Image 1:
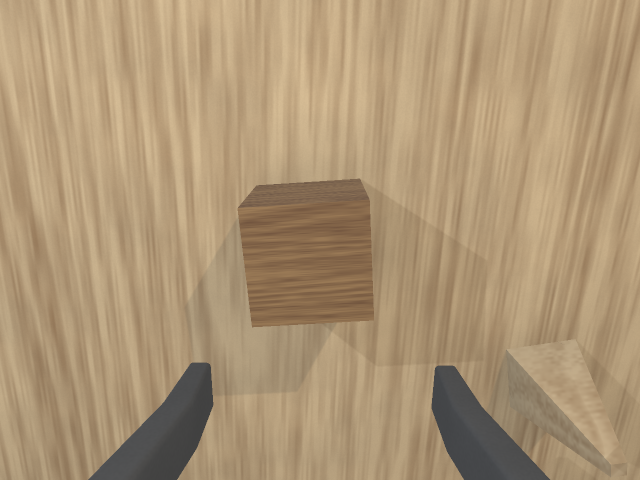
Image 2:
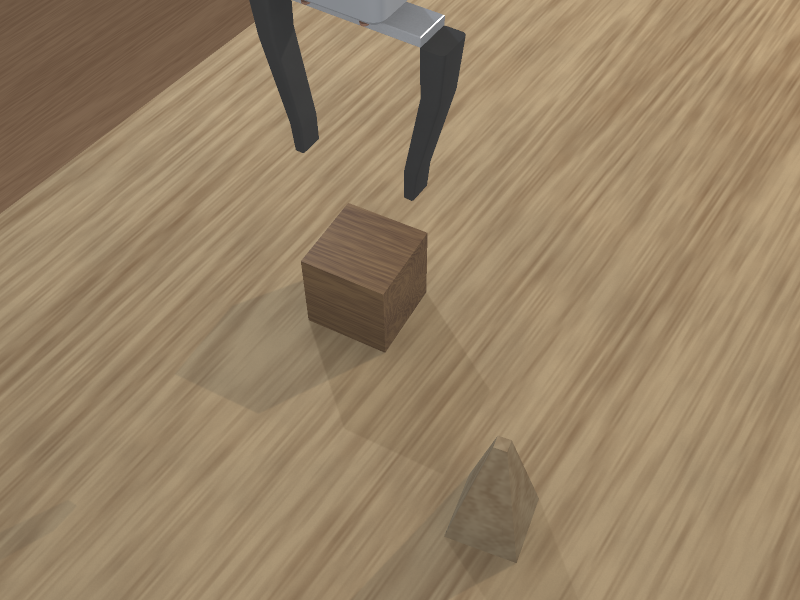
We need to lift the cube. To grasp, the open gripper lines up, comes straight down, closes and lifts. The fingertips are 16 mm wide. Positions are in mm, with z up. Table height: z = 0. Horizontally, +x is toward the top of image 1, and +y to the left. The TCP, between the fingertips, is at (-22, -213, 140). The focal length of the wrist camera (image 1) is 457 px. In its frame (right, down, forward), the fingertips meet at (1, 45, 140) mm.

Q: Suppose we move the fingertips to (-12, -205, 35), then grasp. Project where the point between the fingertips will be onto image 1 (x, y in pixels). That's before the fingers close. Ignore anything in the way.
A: (308, 249)

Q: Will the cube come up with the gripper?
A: Yes.
